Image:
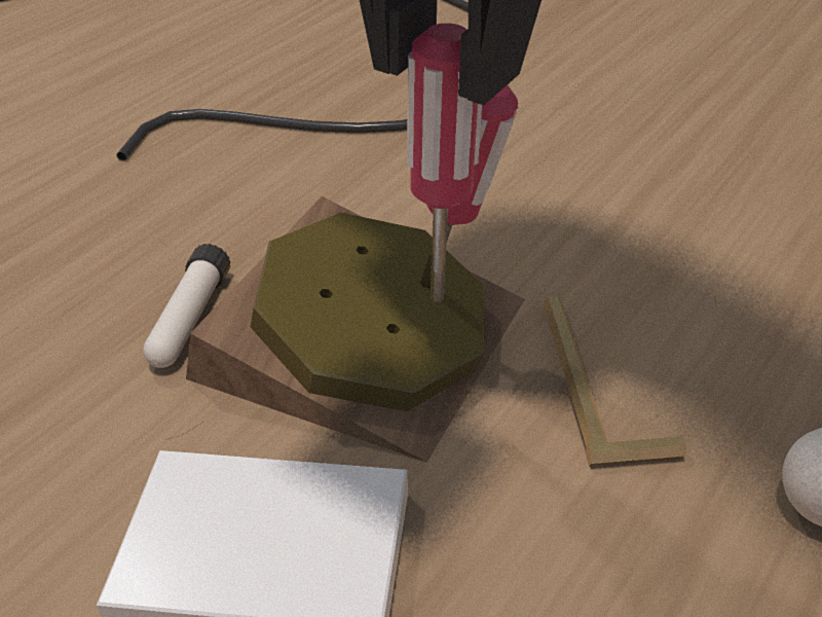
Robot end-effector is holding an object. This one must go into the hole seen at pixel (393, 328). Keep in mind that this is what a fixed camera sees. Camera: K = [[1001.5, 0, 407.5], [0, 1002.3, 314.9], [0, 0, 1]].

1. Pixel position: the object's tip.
x=437, y=298
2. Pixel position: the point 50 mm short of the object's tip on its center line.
x=443, y=126
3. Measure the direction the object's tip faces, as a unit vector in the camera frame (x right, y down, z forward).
[-0.01, 0.74, 0.67]
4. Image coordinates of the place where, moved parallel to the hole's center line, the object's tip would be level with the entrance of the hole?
x=417, y=352
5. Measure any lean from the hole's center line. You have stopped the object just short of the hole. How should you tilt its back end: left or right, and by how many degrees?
Right, 13°
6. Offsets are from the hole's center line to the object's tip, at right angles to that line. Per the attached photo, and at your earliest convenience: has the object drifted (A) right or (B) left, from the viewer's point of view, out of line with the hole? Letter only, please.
A
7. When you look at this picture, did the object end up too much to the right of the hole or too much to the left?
right
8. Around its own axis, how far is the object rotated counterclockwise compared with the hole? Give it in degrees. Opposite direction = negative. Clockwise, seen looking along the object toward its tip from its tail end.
-7
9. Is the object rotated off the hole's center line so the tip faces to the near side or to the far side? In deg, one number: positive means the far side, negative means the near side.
-2
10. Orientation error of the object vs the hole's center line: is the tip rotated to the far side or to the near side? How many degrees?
near side, 2 degrees
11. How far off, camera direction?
5.3 mm too close to the camera.
